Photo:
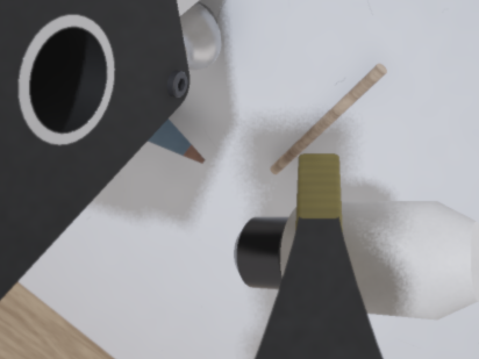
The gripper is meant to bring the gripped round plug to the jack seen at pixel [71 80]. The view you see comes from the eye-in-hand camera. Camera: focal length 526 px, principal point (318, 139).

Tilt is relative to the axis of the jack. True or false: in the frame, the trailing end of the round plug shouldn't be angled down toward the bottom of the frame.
False
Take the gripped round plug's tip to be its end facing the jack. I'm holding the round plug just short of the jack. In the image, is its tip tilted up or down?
Down
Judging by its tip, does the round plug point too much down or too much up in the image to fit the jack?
down
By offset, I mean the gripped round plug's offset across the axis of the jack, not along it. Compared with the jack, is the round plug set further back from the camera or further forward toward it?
Further back
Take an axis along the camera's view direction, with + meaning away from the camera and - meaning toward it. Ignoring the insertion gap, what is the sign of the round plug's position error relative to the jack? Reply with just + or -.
+
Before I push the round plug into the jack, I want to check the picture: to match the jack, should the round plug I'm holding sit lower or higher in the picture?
higher
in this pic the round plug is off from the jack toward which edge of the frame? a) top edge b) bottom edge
b
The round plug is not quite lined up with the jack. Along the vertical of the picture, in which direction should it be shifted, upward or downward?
Upward
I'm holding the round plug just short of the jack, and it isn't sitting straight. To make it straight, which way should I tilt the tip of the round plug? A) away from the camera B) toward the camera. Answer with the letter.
B
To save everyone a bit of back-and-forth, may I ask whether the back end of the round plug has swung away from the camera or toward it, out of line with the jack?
Toward
